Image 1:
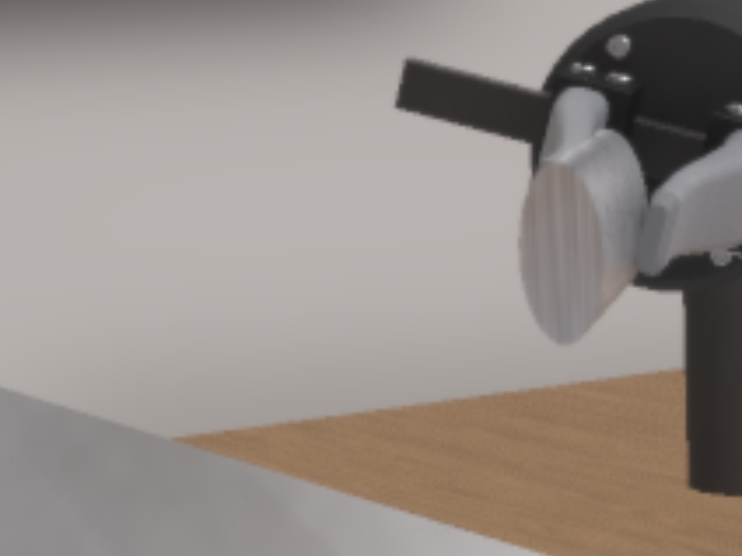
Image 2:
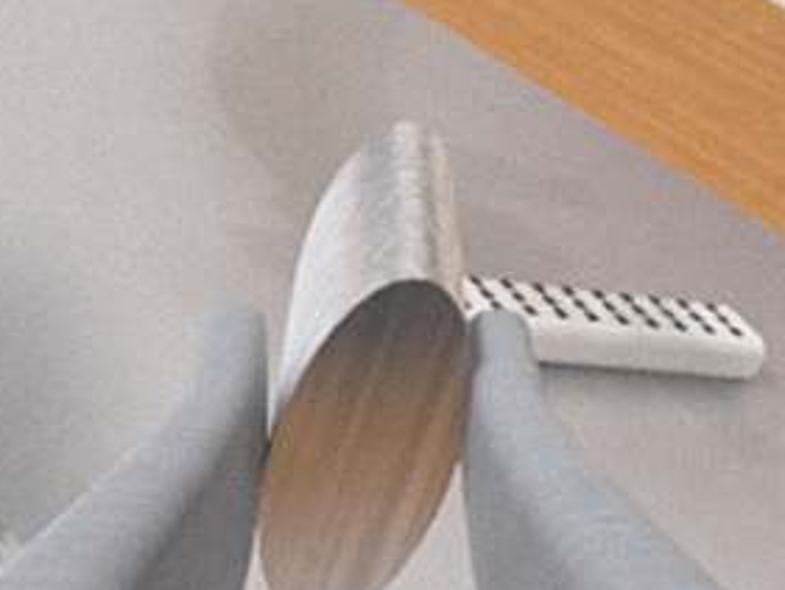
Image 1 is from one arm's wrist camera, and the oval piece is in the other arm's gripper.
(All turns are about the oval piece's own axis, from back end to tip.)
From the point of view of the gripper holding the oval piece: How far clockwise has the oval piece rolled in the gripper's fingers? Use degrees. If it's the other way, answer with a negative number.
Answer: 17
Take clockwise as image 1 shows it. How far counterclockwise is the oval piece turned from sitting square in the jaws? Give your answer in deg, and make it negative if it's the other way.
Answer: 17
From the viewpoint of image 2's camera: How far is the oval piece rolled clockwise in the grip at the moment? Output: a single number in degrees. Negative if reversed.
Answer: 17
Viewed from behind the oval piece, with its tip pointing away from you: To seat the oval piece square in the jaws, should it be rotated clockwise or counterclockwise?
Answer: Counterclockwise
